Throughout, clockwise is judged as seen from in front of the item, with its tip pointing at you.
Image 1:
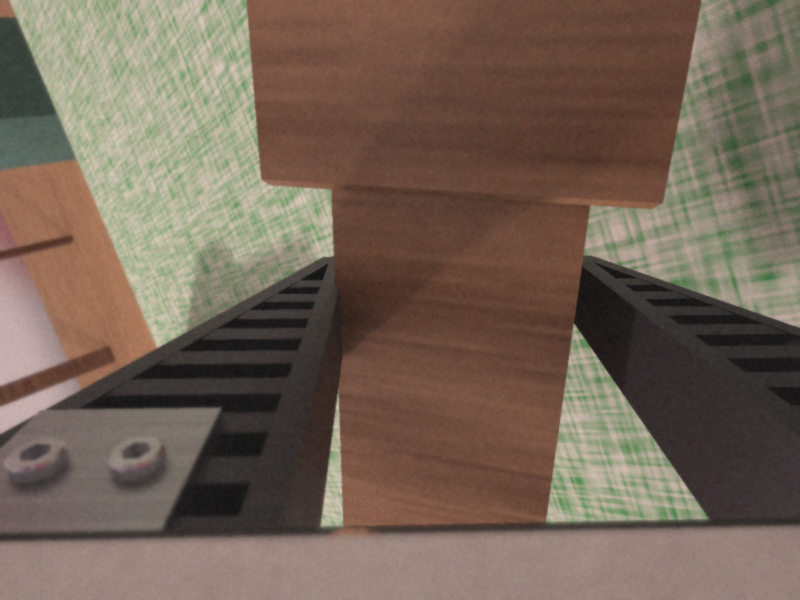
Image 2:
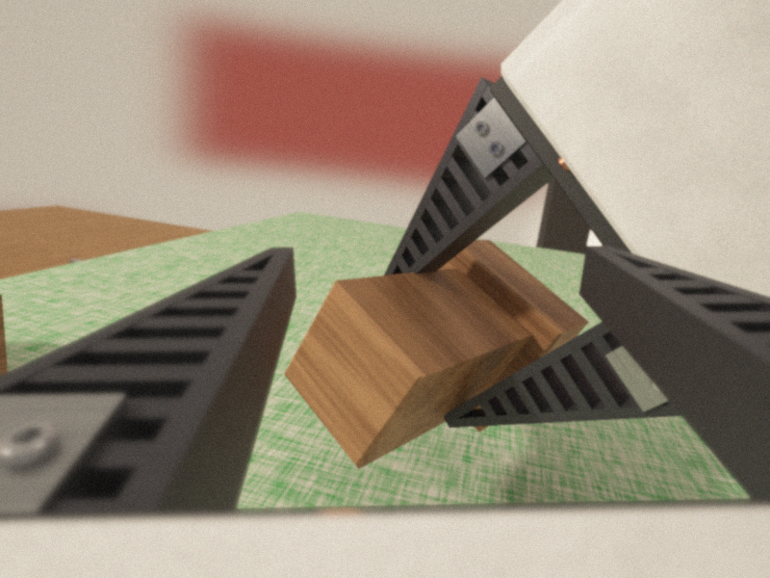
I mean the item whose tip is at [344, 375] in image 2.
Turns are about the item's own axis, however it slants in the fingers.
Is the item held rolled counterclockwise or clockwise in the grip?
Counterclockwise
